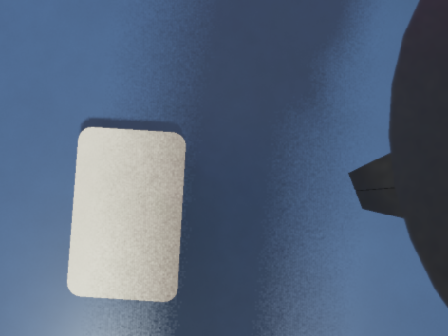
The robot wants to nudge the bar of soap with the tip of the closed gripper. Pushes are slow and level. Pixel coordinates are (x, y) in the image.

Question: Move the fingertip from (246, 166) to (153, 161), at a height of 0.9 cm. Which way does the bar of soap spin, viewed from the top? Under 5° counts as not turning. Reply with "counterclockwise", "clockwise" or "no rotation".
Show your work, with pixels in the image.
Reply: In the image, it goes mostly left.
The center of mass is at (127, 213).
The push's line passes above the center of mass.
Pushing left, above the center of mass, turns it counterclockwise.
Answer: counterclockwise
